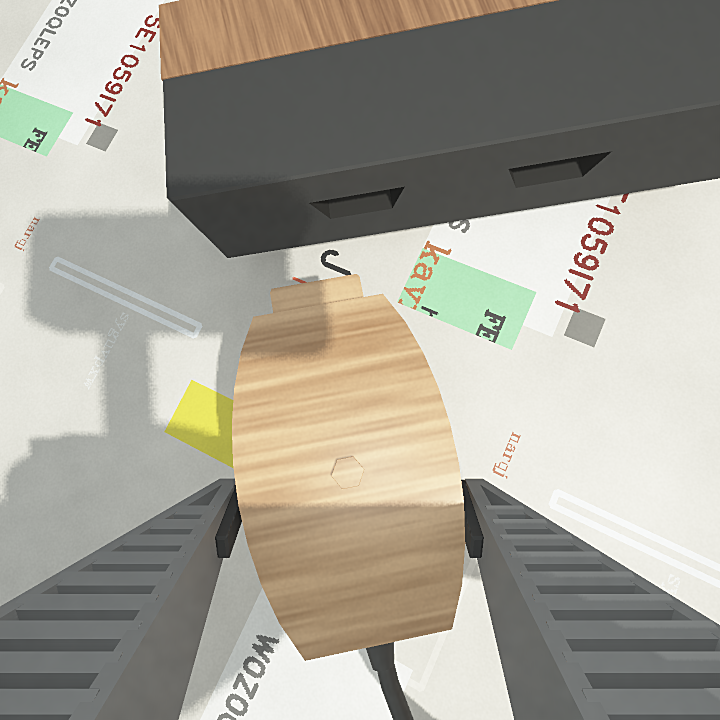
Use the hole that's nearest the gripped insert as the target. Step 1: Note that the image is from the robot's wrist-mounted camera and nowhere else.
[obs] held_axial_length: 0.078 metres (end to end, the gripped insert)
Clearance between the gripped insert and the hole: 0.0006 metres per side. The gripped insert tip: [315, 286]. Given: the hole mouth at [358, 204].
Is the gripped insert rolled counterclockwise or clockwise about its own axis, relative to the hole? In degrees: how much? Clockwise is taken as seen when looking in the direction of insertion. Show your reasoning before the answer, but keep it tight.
Across its leading end, its midline runs from [275, 293] to [355, 279]
Matched to the hole, that would run from [276, 295] to [355, 277]
So it's rolled about 7° clockwise
Final answer: 7° clockwise
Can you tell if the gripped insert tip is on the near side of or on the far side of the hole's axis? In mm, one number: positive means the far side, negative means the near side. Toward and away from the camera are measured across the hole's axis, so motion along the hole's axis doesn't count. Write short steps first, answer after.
Leading end at [315, 286], hole at [358, 204]
Gap along the axis ≈ 18.4 mm
Pushed straight in, it lands at [308, 217]
Its miss has a component of 7.6 px to the far side
Scale that way ≈ 2.02 px/mm
Offset = 7.6 / 2.02 = 3.8 mm
Final answer: +3.8
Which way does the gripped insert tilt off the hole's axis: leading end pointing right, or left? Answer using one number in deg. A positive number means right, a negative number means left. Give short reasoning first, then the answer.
Leading end at [315, 286]
50 mm back along its center line: [353, 497]
If it were straight, that would be at [337, 500]
The difference has a component of 16.2 px right
At about 4.53 px/mm, that's 16.2 / 4.53 = 3.6 mm
Its rear end leans asin(3.6 / 50) = 4° that way, so its leading end points left
Final answer: -4
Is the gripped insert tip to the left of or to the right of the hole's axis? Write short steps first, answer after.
Leading end at [315, 286], hole at [358, 204]
Gap along the axis ≈ 18.4 mm
Pushed straight in, it lands at [308, 217]
Its miss has a component of 51.2 px left
Scale that way ≈ 4.04 px/mm
Offset = 51.2 / 4.04 = 12.7 mm
Final answer: left
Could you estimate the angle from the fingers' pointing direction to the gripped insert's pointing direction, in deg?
58
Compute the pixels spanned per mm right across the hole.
4.1
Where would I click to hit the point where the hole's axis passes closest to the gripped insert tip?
[367, 275]
